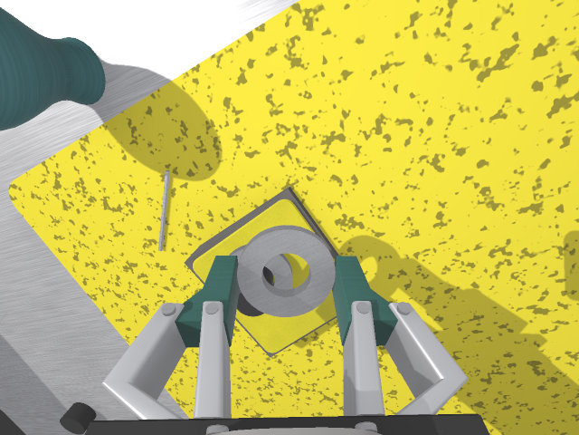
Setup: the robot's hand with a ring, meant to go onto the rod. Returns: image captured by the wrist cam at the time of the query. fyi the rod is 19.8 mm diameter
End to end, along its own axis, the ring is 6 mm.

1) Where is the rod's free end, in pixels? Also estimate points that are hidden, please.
(252, 302)

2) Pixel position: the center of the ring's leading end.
(286, 269)

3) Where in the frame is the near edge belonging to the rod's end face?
(253, 288)

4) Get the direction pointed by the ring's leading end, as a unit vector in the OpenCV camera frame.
[-0.04, -0.30, 0.95]

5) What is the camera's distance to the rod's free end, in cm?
14.9 cm

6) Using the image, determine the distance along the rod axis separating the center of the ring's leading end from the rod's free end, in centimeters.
0.8

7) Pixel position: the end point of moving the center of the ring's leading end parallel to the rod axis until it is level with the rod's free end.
(286, 261)

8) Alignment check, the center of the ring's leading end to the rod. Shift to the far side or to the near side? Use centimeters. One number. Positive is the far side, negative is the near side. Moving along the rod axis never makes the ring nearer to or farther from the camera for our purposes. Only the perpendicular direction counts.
2.5

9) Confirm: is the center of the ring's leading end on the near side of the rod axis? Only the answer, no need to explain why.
yes

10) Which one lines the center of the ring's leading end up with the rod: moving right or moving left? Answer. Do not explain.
left

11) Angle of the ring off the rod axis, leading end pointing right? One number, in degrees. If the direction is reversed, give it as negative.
-1
